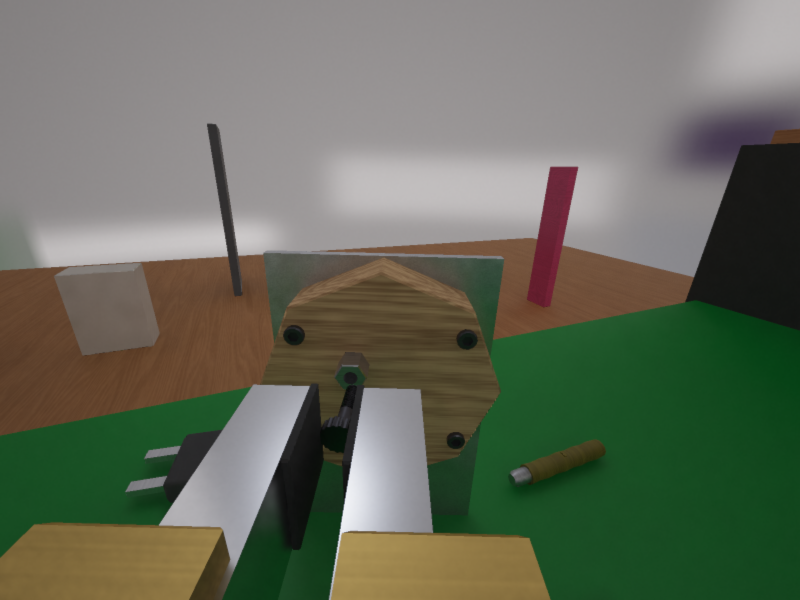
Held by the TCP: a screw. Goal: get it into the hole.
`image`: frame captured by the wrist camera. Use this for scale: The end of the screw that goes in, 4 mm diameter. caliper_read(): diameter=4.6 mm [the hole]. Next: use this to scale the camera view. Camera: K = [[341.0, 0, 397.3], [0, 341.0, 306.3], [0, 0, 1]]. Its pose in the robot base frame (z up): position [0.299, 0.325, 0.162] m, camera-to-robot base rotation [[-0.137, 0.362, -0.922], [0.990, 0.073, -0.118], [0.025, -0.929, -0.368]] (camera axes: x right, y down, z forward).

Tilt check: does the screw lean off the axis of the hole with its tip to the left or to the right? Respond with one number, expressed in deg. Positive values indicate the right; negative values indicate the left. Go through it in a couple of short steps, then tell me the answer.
Tip at (353, 389)
10 mm back along its center line: (345, 415)
If it were straight, that would be at (348, 412)
The difference has a component of 2.2 px to the left
At about 3.84 px/mm, that's 2.2 / 3.84 = 0.6 mm
Its rear end leans asin(0.6 / 10) = 3° that way, so its tip points to the right
=> 3

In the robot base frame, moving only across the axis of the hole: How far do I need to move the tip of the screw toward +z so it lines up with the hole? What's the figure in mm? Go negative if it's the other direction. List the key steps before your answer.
Move to the right ≈ -1.6 mm, along [-0.13, 0.97, -0.21]
Move further from the camera ≈ 4.5 mm, along [0.03, -0.21, -0.98]
z: -1.6 × -0.21 + 4.5 × -0.98 = -4.1 mm
=> -4.1

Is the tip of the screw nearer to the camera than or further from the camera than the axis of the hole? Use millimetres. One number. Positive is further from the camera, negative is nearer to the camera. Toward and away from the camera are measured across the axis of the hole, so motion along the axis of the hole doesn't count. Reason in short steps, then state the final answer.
Tip at (353, 389), hole at (350, 378)
Gap along the axis ≈ 11.7 mm
Pushed straight in, it lands at (357, 367)
Its miss has a component of 11.9 px nearer to the camera
Scale that way ≈ 2.66 px/mm
Offset = 11.9 / 2.66 = 4.5 mm
=> -4.5

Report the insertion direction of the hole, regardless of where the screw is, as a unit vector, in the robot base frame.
[-0.99, -0.13, 0.00]

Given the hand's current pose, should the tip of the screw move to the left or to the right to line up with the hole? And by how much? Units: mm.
1.6 mm left

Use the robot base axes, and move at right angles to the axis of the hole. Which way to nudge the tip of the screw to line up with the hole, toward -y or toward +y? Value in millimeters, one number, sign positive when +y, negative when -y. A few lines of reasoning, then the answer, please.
Move to the right ≈ -1.6 mm, along [-0.13, 0.97, -0.21]
Move further from the camera ≈ 4.5 mm, along [0.03, -0.21, -0.98]
y: -1.6 × 0.97 + 4.5 × -0.21 = -2.5 mm
=> -2.5

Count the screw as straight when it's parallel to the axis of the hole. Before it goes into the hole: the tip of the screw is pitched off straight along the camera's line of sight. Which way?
Toward the lens

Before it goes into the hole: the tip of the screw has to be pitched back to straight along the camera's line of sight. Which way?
Away from the lens
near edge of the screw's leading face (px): (354, 384)
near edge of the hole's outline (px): (351, 372)
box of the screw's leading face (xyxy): [346, 384, 360, 394]
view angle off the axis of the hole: 34 degrees
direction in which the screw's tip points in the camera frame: [0.09, -0.47, 0.88]
